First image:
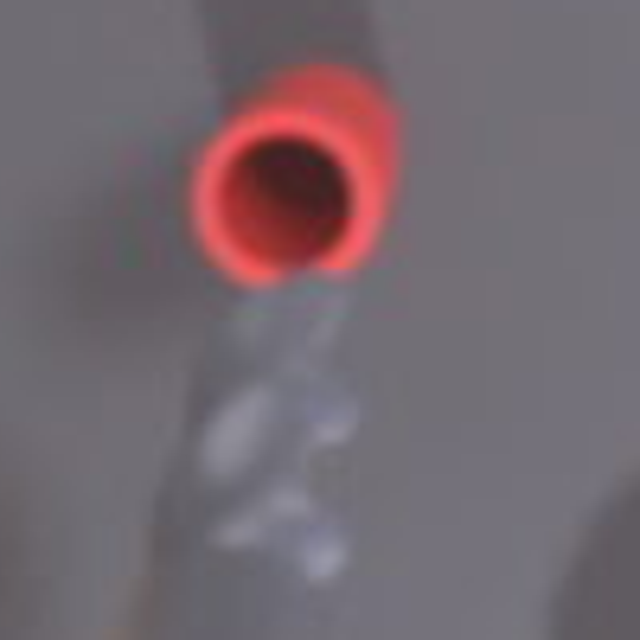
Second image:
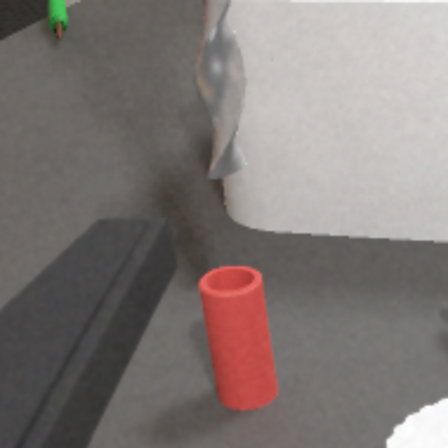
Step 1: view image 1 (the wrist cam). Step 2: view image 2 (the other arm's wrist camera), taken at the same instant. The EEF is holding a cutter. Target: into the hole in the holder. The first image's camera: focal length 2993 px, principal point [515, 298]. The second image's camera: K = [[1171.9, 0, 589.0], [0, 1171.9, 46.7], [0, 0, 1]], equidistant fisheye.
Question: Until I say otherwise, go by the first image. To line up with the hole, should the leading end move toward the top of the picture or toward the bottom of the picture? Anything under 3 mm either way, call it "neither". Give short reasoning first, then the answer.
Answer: Leading end at [288, 327], hole at [285, 201]
Gap along the axis ≈ 27.4 mm
Pushed straight in, it lands at [320, 255]
Its miss has a component of 53.7 px toward the bottom of the picture
Scale that way ≈ 13.03 px/mm
Offset = 53.7 / 13.03 = 4.1 mm
Answer: Up
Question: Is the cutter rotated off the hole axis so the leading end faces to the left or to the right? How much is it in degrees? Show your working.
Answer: Leading end at [288, 327]
50 mm back along its center line: [243, 569]
If it were straight, that would be at [201, 525]
The difference has a component of 40.5 px to the right
At about 19.77 px/mm, that's 40.5 / 19.77 = 2.0 mm
Its tail end leans asin(2.0 / 50) = 2° that way, so its leading end points to the left
Answer: 2° left
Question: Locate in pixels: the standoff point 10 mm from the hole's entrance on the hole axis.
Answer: [272, 223]
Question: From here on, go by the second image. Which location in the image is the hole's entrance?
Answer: [230, 279]
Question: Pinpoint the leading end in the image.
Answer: [226, 170]
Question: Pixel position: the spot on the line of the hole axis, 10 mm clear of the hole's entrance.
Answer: [224, 238]
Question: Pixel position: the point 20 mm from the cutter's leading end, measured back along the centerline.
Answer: [220, 79]
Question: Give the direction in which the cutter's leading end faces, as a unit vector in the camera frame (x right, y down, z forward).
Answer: [-0.05, 0.95, 0.32]
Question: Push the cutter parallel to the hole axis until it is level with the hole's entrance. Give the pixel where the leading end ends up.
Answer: [242, 287]
